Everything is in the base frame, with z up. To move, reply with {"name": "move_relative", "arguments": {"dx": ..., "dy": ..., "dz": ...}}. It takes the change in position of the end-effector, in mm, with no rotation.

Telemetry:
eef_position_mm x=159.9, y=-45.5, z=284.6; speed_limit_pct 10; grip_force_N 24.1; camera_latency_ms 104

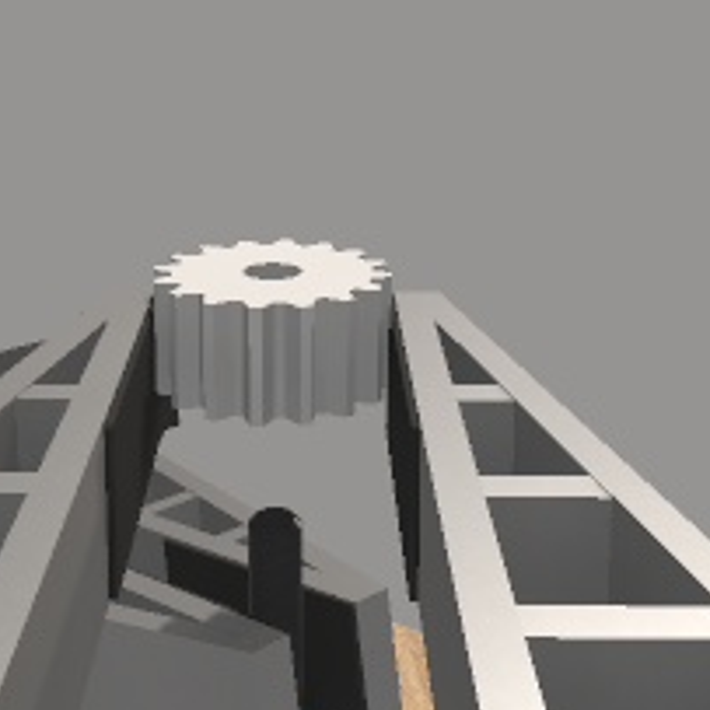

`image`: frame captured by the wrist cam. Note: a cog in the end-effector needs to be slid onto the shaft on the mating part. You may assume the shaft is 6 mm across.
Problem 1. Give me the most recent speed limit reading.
10%
